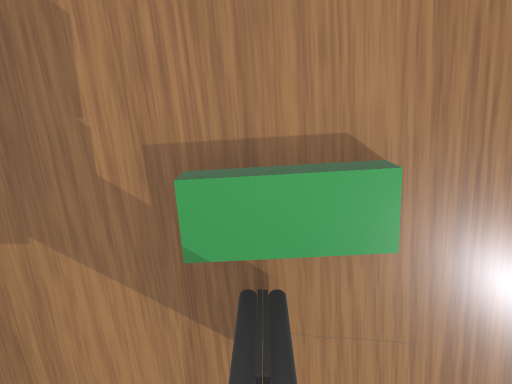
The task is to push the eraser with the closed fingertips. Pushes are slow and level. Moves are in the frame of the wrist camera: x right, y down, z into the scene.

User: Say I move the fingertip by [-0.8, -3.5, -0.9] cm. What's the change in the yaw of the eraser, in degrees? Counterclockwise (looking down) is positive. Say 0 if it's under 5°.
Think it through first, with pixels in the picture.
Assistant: The push goes from [262, 325] to [232, 203].
In the picture, it goes mostly up.
The center of mass is at [286, 210].
The push's line passes left of the center of mass.
Pushing up, left of the center of mass, turns it clockwise.
Answer: -43

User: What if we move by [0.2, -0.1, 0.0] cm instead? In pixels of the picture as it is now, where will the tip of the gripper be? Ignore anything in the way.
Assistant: [271, 323]

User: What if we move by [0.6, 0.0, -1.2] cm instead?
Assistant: [288, 345]
